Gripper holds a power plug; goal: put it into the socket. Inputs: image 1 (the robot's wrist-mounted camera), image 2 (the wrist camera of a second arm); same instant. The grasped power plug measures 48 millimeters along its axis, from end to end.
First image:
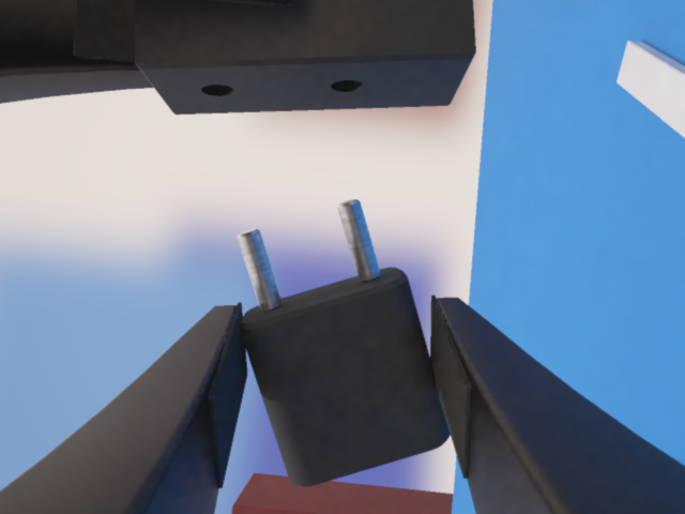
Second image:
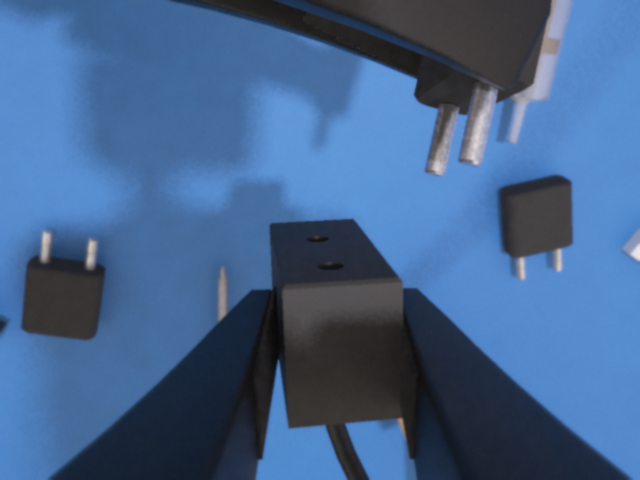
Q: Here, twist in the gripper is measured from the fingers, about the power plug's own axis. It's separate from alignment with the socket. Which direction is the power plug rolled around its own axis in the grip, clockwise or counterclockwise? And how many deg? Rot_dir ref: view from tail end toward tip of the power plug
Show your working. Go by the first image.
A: Across its tip, its midline runs from x=236, y=234 to x=358, y=198
Square in the fingers, that would run from x=236, y=234 to x=359, y=198
So it's rolled about 2° clockwise
So: 2 degrees clockwise
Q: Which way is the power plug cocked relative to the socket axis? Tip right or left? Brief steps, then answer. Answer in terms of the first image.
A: Tip at x=297, y=216
30 mm back along its center line: x=343, y=367
If it were straight, that would be at x=302, y=383
The difference has a component of 43.3 px right
At about 5.45 px/mm, that's 43.3 / 5.45 = 7.9 mm
Its tail end leans asin(7.9 / 30) = 15° that way, so its tip points left
So: left
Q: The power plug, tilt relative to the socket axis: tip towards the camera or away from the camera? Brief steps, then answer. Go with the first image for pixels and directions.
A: If it were straight, the power plug would be seen about 80° from end-on
It's seen about 96° from end-on
Its tail end leans 96 - 80 = 16° away from the camera, so its tip points towards the camera
So: towards
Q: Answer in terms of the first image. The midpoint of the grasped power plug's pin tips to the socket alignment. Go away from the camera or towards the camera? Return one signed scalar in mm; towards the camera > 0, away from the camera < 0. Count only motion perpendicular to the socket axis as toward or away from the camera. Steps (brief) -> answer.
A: The first image: tip at x=297, y=216, socket at x=282, y=88
The second image: tip at x=450, y=170, socket at x=323, y=251
Let g be the gap along the axis, d the offset away from the first image's camera, and s the offset to the right in the first image
s ≈ 1.9 mm
In the first image it looks 22.6 mm out along the axis: 0.94 g + 0.35 d = 22.6
In the second image it looks 24.9 mm across the axis (right is positive): 1.0 d - 0.06 s = 24.9
Solving: g = 14.7 mm, d = 25.0 mm
So: 25.0
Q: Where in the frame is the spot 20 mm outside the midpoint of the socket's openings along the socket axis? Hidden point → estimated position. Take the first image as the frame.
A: x=286, y=222
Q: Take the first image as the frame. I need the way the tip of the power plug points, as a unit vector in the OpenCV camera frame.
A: [-0.28, -0.94, -0.18]
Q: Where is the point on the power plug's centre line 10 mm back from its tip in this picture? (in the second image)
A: x=461, y=119
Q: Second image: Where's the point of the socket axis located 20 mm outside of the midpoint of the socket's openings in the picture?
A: x=321, y=148
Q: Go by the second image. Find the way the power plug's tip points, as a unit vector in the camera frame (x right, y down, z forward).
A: [-0.22, 0.97, -0.03]
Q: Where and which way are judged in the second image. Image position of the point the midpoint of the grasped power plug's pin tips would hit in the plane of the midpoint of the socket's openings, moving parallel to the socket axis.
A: x=447, y=243
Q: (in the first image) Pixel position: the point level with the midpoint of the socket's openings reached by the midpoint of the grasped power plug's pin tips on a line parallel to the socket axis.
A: x=295, y=137
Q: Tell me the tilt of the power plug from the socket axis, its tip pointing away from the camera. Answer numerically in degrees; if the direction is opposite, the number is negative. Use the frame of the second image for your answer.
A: -18
